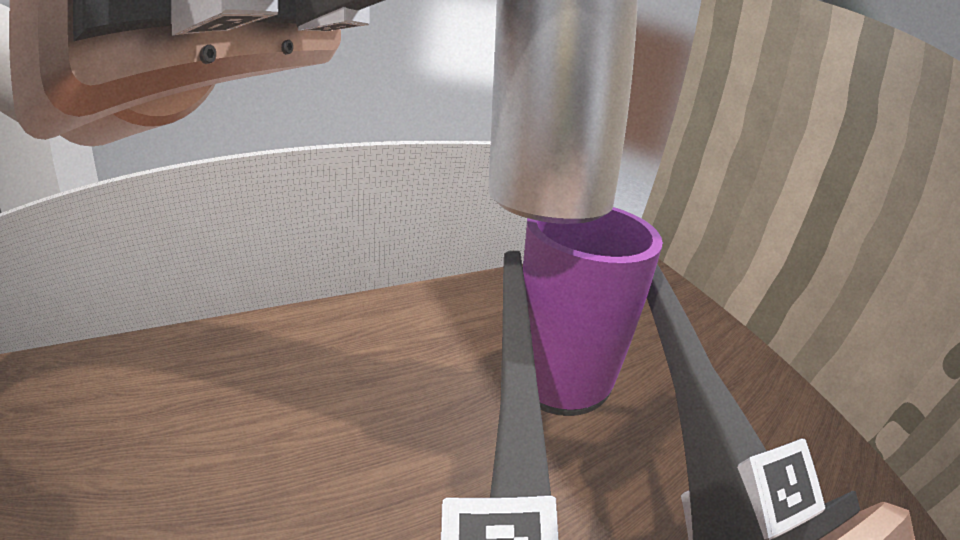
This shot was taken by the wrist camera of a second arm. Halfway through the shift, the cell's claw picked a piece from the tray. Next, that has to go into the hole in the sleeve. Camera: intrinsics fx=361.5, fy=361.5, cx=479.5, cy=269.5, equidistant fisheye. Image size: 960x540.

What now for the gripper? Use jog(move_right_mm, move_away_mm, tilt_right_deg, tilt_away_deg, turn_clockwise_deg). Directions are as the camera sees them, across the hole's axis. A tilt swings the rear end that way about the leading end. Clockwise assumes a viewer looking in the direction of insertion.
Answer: jog(12.2, 8.3, 0, -2, 0)
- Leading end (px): [550, 202]
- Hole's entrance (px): [595, 226]
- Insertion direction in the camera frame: [-0.02, 0.85, 0.53]
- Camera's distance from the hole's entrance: 9.8 cm
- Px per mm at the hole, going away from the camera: 1.5
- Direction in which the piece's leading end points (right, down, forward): [-0.03, 0.86, 0.51]
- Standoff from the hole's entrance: 8 mm
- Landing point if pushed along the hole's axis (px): [546, 232]
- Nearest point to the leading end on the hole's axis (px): [600, 198]
